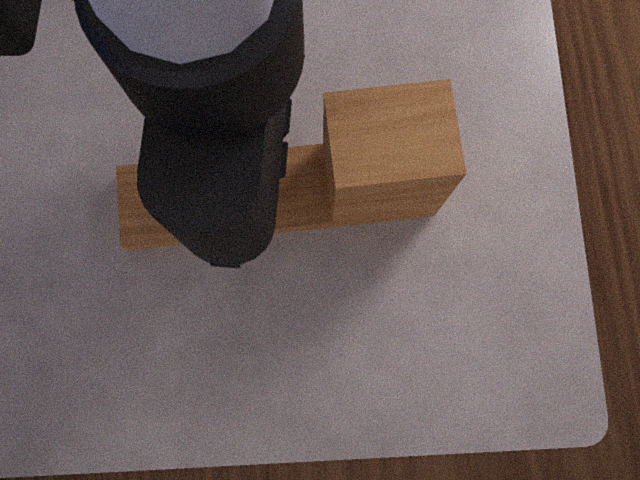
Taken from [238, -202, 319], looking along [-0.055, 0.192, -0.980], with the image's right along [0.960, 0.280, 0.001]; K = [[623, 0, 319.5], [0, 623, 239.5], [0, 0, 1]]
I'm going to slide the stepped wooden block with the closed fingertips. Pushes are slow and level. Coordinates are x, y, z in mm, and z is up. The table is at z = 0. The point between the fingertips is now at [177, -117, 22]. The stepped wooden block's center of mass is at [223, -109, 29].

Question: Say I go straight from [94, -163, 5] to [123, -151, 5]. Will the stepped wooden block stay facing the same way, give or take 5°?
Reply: Yes
